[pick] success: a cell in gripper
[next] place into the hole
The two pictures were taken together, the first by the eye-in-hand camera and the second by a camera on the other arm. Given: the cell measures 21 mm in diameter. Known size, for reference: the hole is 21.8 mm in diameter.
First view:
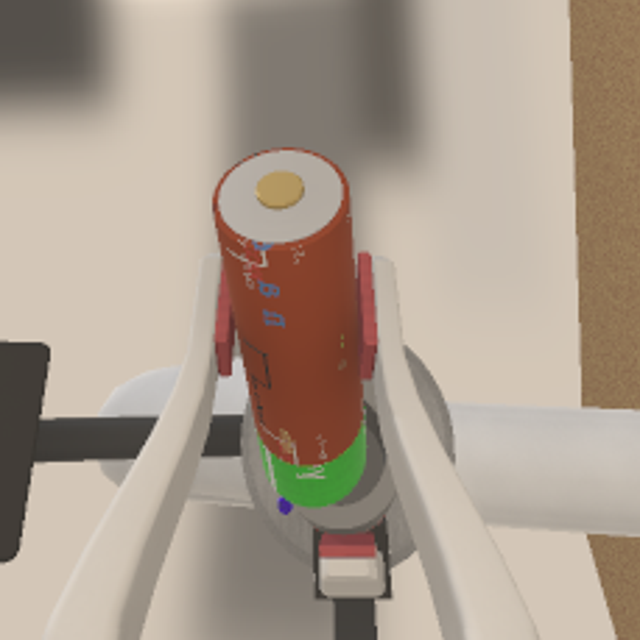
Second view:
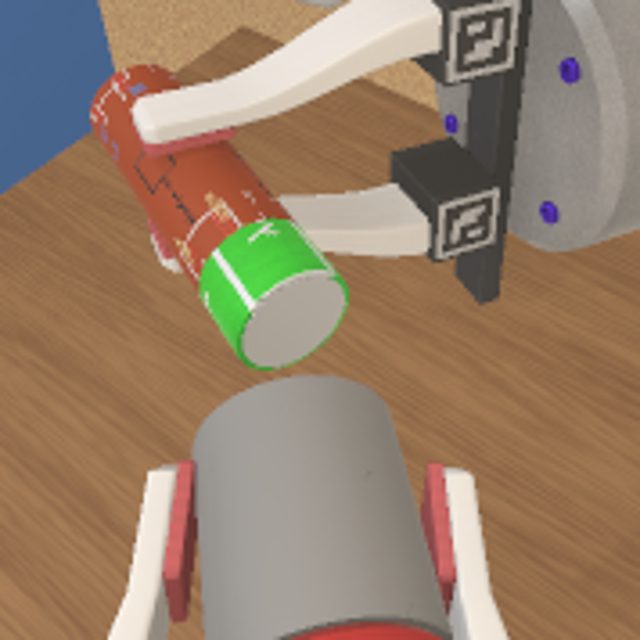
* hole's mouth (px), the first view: (337, 445)
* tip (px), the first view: (314, 449)
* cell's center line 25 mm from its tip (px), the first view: (304, 373)
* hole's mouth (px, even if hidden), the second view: (294, 441)
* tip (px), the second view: (295, 323)
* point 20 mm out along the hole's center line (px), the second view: (276, 337)
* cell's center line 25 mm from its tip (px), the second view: (227, 230)
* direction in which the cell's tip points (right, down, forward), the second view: [0.51, 0.53, -0.68]
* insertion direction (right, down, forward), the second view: [0.17, 0.59, -0.79]
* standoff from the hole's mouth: 19 mm
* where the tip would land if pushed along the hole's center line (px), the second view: (314, 420)
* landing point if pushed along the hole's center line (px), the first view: (318, 461)

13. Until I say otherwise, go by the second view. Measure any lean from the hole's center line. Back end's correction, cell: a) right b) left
a

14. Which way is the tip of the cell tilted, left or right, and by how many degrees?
Right, 20 degrees

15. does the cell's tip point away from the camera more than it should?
yes

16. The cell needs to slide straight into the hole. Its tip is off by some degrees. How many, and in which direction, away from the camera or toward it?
3 degrees, away from the camera.

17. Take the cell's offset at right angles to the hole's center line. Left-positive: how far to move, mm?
3 mm

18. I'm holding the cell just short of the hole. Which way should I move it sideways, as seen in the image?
Left.

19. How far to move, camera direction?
4 mm away from the camera.

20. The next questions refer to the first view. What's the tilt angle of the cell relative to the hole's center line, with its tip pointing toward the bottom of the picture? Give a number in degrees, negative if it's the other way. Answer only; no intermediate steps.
21
